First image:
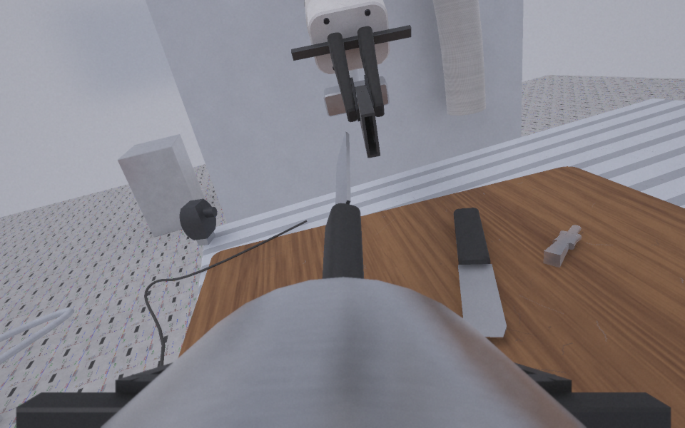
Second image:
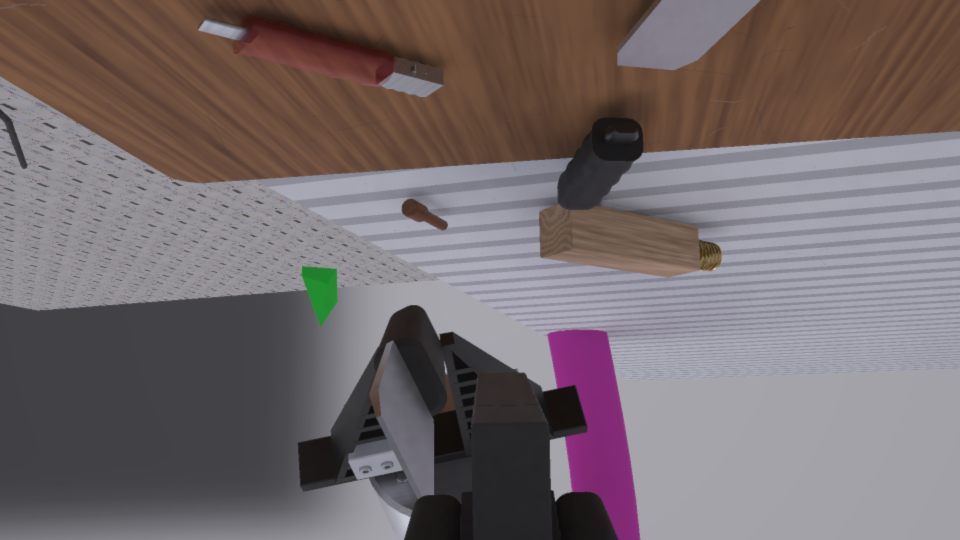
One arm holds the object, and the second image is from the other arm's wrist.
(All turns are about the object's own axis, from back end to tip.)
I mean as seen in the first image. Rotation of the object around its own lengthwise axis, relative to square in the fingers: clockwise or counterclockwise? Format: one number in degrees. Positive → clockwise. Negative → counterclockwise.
+15
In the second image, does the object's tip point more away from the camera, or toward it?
Toward
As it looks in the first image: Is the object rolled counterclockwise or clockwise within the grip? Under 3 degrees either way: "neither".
Clockwise
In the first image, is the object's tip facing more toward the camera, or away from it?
Away
